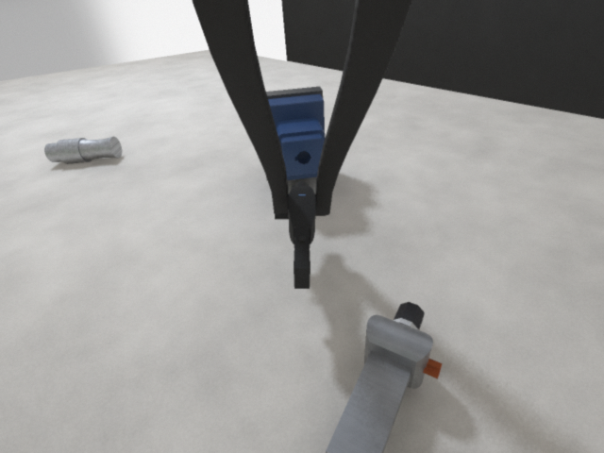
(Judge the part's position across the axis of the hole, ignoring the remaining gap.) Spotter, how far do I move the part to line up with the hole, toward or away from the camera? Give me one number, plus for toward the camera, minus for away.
+4.2 mm

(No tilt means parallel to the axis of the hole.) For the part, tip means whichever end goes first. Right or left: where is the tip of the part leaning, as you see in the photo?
right

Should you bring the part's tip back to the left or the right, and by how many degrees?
The left, 5.9°

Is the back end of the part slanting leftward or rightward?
It slants leftward.

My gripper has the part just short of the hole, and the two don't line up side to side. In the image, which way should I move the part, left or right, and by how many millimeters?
Right, 4.7 mm

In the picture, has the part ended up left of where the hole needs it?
Yes
